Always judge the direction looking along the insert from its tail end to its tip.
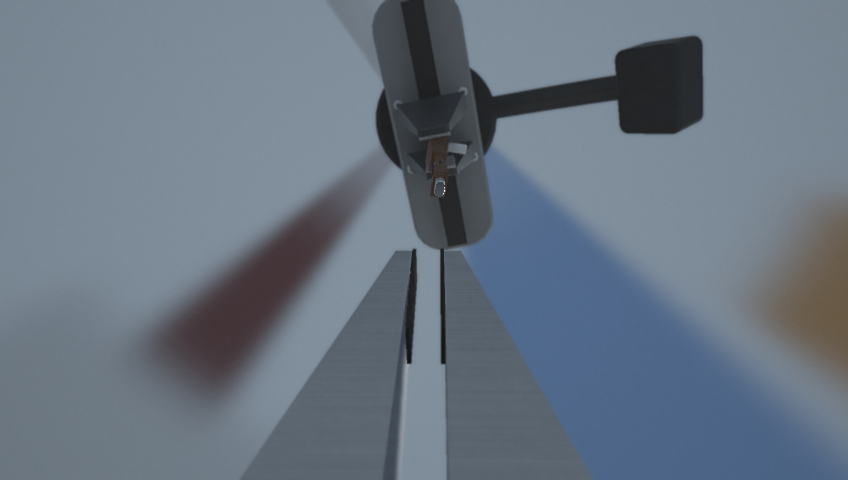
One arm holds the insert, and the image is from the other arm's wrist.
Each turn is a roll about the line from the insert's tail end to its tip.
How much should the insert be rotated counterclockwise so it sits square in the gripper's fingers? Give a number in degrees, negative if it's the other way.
-20
